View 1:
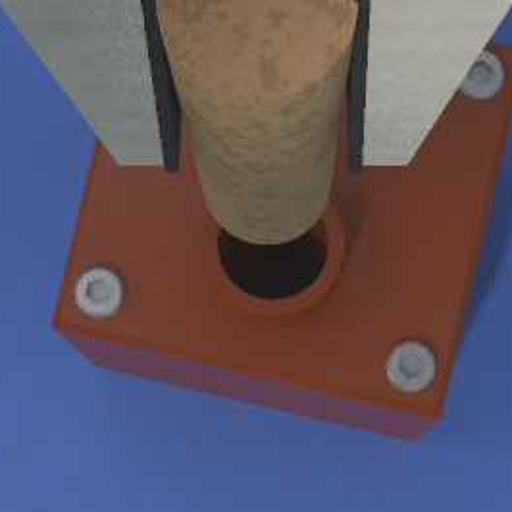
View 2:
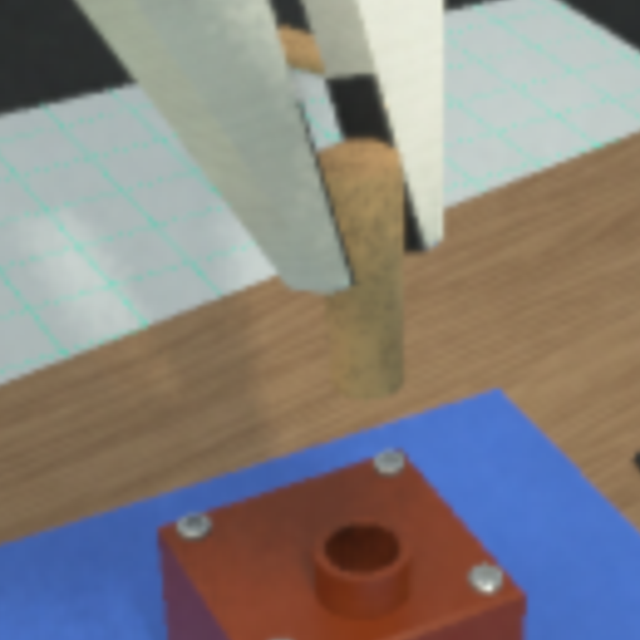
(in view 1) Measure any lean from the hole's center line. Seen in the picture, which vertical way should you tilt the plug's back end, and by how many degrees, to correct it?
Down, 3°
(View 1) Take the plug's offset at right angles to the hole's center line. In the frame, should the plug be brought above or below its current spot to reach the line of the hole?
Above
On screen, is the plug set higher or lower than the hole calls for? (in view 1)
lower
